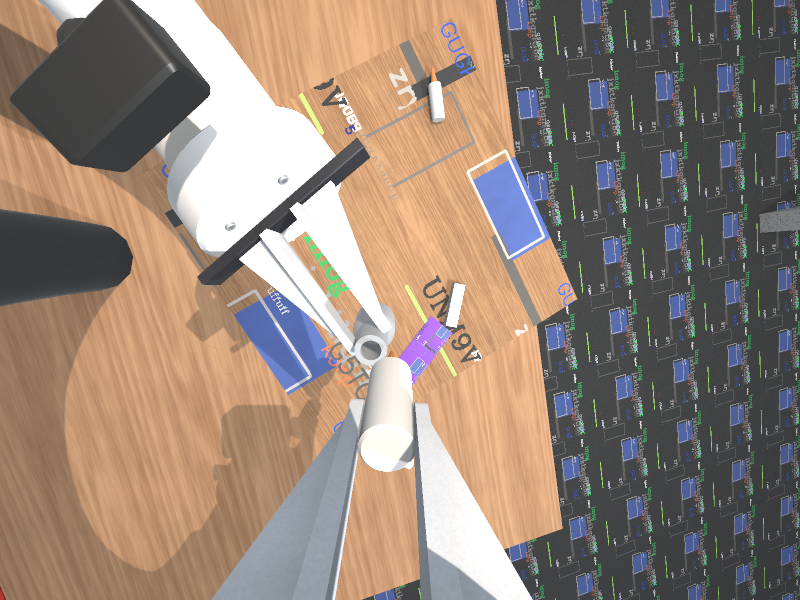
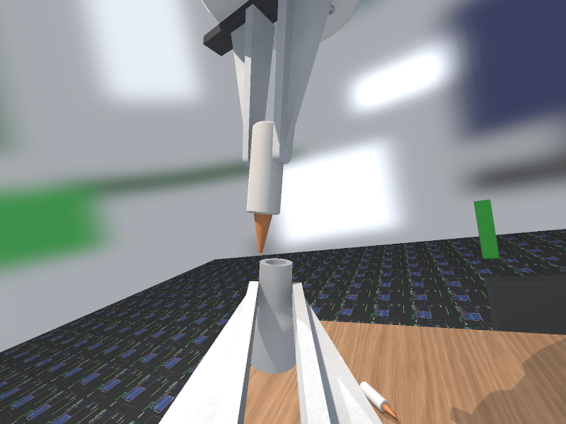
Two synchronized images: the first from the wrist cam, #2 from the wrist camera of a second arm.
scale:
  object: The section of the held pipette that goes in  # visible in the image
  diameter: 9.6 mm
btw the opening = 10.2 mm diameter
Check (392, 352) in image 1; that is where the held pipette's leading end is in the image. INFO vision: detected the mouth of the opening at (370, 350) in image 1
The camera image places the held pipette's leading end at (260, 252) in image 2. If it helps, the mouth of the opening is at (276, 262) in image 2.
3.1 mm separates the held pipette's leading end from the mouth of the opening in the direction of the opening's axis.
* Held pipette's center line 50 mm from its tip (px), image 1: (388, 420)
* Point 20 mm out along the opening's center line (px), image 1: (367, 369)
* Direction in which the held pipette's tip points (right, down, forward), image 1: [0.02, -0.30, 0.95]
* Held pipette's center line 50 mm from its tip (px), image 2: (267, 154)
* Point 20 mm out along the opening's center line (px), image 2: (277, 220)
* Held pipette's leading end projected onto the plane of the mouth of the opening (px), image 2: (260, 258)
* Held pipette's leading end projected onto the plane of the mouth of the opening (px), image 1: (392, 350)
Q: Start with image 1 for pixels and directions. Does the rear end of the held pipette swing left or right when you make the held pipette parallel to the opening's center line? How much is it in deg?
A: Right, 1.1°
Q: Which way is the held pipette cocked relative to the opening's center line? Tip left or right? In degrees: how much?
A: Right, 1.1°
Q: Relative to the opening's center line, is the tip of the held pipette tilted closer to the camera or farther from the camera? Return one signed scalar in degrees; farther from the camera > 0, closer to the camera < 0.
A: -2.5
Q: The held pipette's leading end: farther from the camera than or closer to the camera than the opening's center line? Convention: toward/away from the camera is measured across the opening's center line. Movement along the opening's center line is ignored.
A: Closer
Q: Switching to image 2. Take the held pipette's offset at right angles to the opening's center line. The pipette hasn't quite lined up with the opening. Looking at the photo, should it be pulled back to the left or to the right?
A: It should be pulled back to the right.
